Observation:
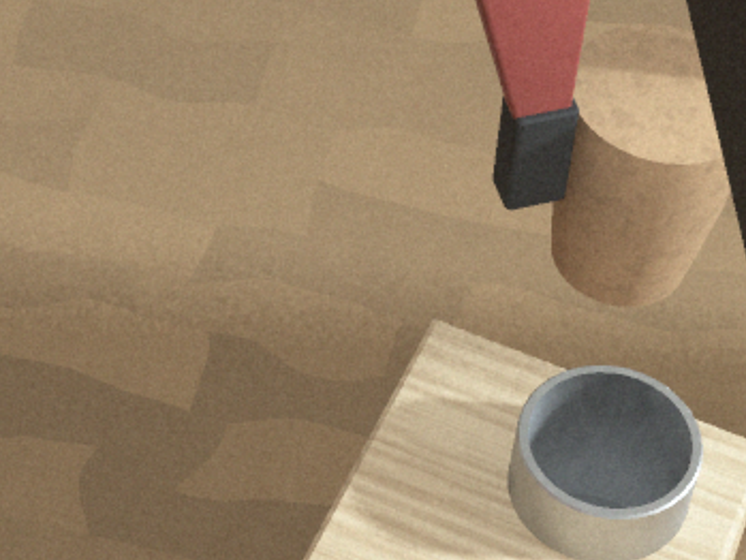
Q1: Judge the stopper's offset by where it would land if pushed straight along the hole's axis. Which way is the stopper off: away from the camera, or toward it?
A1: away
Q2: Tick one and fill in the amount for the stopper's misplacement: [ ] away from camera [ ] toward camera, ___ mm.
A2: Away from camera, 9 mm
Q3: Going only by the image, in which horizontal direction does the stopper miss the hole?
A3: Leftward
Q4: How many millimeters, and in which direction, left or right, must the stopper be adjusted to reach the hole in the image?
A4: 5 mm, right
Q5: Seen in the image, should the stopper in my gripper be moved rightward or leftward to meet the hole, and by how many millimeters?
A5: Rightward, 5 mm
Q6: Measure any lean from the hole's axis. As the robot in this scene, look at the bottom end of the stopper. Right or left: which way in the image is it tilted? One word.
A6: left
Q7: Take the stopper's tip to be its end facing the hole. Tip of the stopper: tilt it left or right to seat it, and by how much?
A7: Right by 2°
